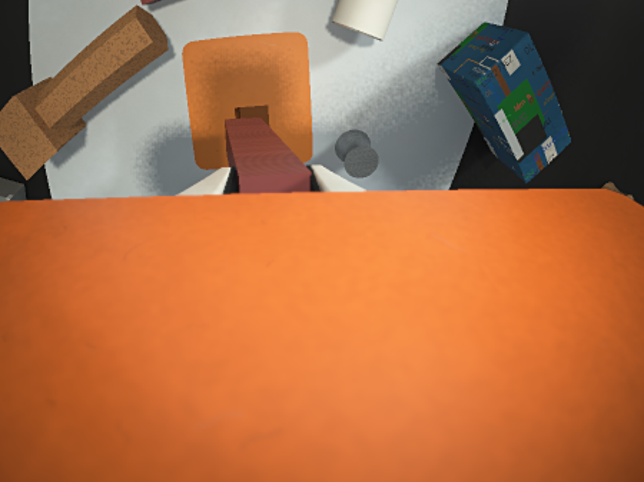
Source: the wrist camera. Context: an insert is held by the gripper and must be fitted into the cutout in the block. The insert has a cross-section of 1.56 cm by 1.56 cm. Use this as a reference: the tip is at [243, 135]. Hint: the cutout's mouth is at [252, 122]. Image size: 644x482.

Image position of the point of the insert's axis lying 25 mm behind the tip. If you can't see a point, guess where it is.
[249, 148]
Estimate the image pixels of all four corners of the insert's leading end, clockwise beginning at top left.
[224, 119], [260, 117], [261, 151], [226, 154]
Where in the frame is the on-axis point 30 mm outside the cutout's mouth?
[249, 136]
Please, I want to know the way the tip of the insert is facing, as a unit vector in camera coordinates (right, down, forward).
[-0.16, -0.38, 0.91]
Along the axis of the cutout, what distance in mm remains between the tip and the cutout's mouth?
Unclear from nearly end-on: about 10 to 27 mm. A side view would settle it.
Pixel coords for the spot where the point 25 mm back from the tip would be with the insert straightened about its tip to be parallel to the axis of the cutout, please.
[238, 149]
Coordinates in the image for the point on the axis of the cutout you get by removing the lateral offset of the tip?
[251, 128]
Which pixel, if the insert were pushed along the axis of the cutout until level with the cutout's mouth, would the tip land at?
[245, 129]
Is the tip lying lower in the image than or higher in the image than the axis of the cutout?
Lower
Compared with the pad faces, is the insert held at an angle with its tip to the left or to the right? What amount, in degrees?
9.1° left
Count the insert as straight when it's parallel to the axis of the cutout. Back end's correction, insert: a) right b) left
b
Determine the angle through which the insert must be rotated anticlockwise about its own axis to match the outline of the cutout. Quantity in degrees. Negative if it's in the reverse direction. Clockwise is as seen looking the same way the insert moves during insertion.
2.7
